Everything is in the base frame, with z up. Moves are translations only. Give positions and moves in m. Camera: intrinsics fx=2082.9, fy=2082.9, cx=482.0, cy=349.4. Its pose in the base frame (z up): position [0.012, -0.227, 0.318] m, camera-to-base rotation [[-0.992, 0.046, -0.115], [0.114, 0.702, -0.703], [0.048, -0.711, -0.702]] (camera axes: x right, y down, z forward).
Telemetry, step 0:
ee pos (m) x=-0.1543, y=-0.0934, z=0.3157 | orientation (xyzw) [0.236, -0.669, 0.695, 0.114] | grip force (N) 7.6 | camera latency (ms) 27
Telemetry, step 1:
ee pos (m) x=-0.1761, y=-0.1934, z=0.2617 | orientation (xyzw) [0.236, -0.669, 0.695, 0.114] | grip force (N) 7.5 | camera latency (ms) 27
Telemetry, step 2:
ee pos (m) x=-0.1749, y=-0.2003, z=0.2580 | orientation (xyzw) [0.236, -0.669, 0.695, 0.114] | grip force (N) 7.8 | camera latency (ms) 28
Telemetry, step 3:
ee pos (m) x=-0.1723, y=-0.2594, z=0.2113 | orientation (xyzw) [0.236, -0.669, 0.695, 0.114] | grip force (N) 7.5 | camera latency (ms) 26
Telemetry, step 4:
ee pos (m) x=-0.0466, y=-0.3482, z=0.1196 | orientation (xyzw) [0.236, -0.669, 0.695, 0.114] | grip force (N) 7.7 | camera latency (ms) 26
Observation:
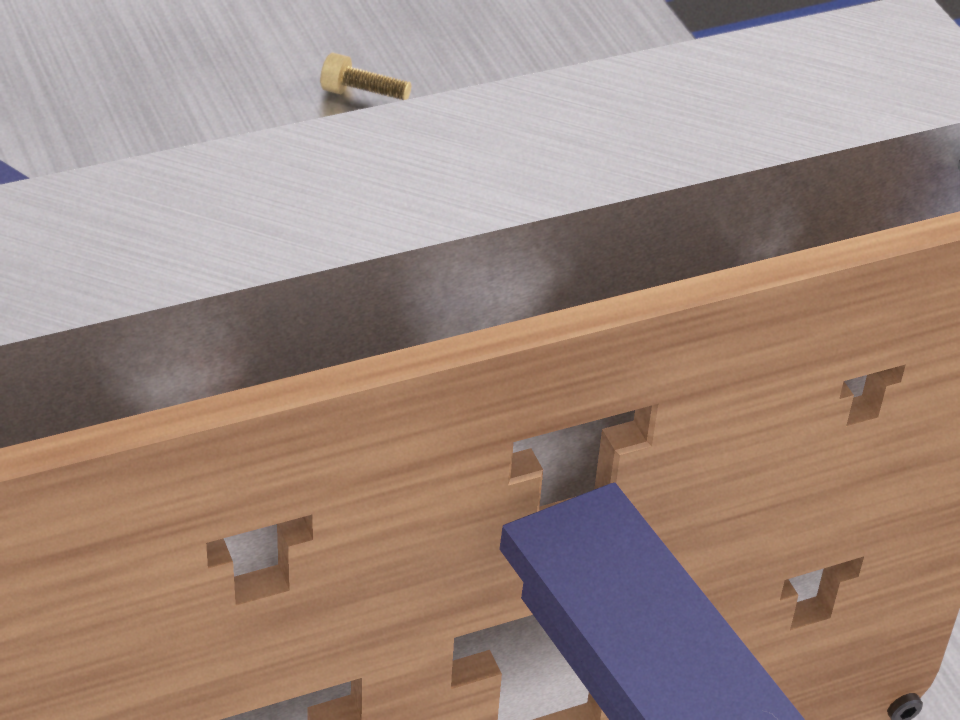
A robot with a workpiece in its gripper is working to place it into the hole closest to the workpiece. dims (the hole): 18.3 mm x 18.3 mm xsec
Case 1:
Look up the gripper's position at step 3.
x=-0.1723, y=-0.2594, z=0.2113

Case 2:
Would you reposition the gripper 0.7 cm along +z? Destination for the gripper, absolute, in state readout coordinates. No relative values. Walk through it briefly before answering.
Now at x=-0.0466, y=-0.3482, z=0.1196
Move by x=0.0000, y=0.0000, z=0.0070
x: -0.0466 + 0.0000 = -0.0466
y: -0.3482 + 0.0000 = -0.3482
z: 0.1196 + 0.0070 = 0.1266
Answer: x=-0.0466, y=-0.3482, z=0.1266
